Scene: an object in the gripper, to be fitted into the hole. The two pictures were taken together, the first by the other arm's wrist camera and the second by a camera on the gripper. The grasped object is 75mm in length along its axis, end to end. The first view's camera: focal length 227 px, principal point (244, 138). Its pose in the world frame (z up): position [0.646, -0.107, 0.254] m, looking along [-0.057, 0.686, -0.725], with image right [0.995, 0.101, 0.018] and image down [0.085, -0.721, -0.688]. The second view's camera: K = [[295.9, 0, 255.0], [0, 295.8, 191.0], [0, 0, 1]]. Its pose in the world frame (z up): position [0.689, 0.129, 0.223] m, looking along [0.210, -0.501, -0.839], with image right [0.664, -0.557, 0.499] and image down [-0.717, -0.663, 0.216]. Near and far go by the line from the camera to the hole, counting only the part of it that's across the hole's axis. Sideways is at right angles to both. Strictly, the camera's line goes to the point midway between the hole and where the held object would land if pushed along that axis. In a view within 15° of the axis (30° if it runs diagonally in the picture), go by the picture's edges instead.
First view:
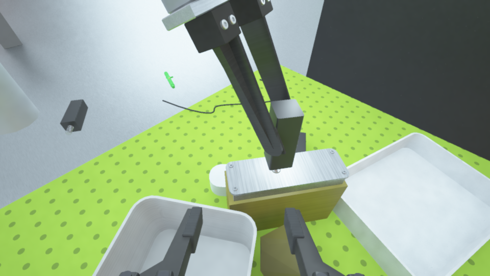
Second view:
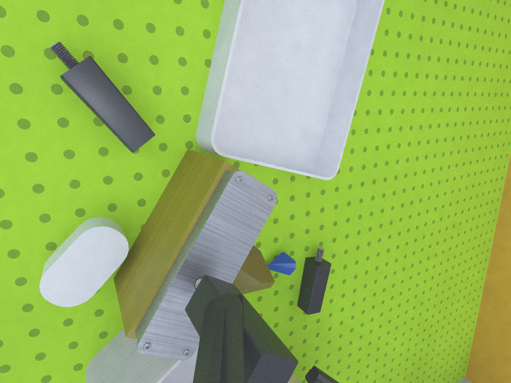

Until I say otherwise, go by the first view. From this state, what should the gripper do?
It's lined up and straight, so push it straight in.
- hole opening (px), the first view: (276, 169)
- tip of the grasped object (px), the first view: (275, 169)
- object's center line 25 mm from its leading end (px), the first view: (278, 152)
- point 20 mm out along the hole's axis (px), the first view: (278, 156)
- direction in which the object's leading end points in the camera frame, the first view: [-0.01, 0.69, 0.72]
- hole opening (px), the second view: (201, 283)
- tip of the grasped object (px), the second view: (201, 283)
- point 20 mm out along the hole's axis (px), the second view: (214, 301)
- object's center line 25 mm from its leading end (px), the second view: (217, 307)
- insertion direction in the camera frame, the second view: [-0.50, -0.22, 0.84]
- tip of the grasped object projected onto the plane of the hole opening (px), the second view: (201, 283)
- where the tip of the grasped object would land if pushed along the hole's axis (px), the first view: (275, 169)
